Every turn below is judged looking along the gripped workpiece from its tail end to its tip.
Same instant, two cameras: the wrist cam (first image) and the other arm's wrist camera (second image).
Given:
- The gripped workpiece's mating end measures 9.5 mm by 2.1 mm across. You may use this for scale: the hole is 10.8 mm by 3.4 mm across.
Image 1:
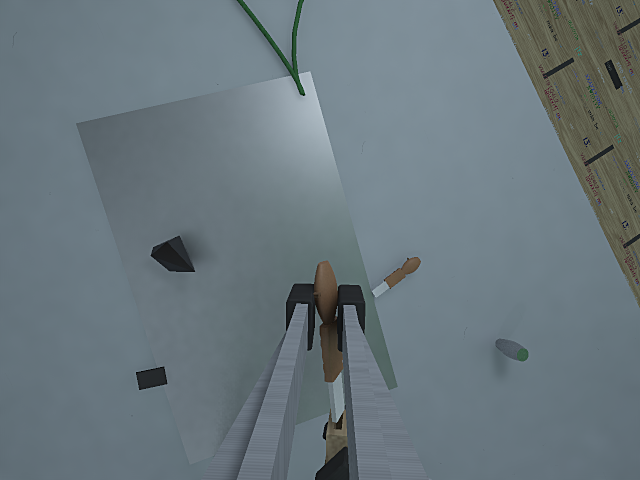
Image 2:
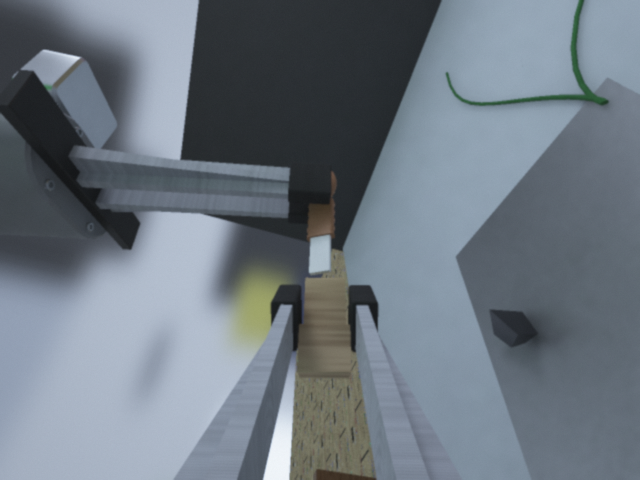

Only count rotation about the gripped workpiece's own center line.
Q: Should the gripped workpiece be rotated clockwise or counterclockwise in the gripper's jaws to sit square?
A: Counterclockwise
